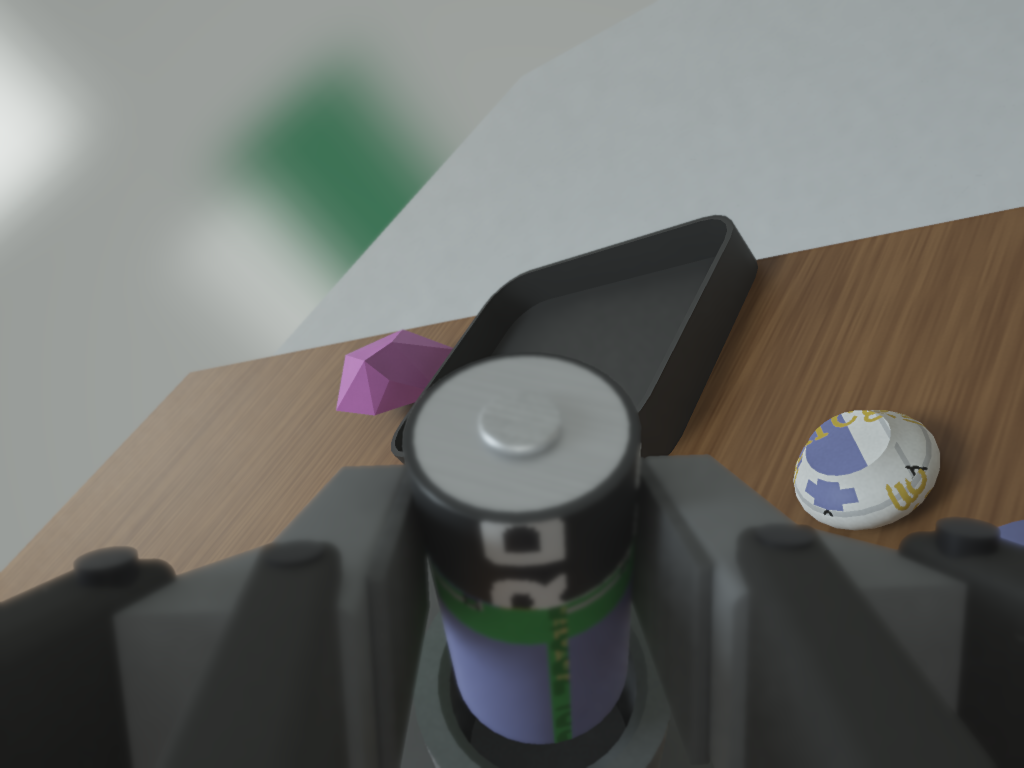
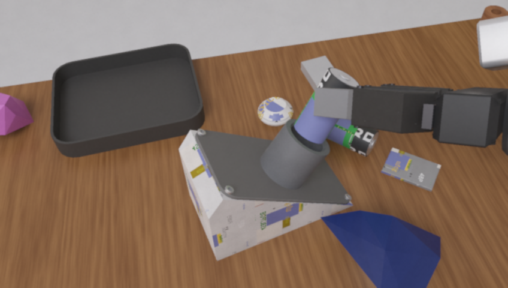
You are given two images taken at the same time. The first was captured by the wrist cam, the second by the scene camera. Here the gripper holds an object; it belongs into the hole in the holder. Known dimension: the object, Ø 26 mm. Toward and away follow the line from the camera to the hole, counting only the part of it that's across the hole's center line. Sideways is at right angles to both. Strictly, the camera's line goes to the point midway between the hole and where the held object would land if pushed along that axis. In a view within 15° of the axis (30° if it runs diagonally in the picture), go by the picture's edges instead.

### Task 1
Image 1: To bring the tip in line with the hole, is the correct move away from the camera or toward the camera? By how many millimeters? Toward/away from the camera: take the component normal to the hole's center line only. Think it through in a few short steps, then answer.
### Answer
Image 1: tip at (541,658), hole at (542,674)
Image 2: tip at (308,133), hole at (308,136)
Let g be the gap along the axis, d the offset away from image 1's camera, and s the offset to the right in image 1
s ≈ 0.1 mm
In image 1 it looks 2.2 mm out along the axis: 0.38 g + 0.92 d = 2.2
In image 2 it looks 2.5 mm out along the axis: 0.91 g + 0.09 d + 0.41 s = 2.5
Solving: g = 2.6 mm, d = 1.3 mm
Final answer: toward, 1.3 mm

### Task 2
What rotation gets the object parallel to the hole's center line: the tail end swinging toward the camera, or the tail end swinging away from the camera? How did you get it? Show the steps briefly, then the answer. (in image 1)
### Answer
Tip at (541,658)
50 mm back along its center line: (520,426)
If it were straight, that would be at (521,459)
The difference has a component of 34.1 px away from the camera
At about 7.36 px/mm, that's 34.1 / 7.36 = 4.6 mm
Its tail end leans asin(4.6 / 50) = 5° that way, so its tip points toward the camera
Final answer: toward

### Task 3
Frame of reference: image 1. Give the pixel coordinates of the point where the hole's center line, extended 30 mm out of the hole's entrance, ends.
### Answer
(532,577)

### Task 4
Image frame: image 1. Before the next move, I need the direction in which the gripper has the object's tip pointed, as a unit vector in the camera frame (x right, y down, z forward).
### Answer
[0.06, 0.74, 0.67]

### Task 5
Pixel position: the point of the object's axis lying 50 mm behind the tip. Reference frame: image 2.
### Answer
(344,77)

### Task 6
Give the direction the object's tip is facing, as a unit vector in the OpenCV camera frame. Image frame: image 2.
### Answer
[-0.44, 0.77, 0.46]

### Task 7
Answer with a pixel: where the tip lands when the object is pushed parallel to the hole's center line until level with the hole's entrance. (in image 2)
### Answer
(307,135)

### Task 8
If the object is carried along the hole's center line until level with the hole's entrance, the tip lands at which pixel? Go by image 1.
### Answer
(541,665)

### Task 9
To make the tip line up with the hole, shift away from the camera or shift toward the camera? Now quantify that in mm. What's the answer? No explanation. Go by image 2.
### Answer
toward, 0.4 mm
